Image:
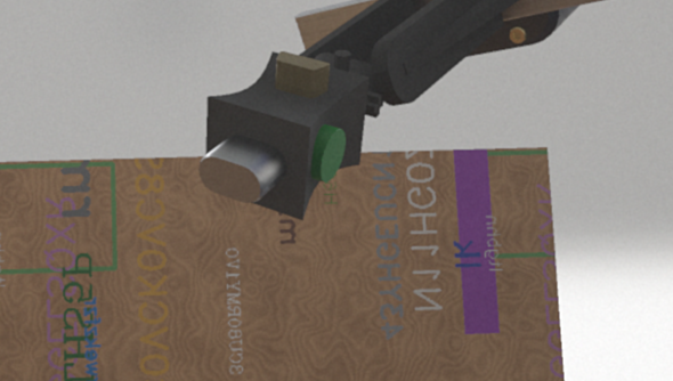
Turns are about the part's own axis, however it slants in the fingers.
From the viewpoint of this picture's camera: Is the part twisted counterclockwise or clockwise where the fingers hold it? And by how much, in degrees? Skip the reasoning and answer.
25° clockwise
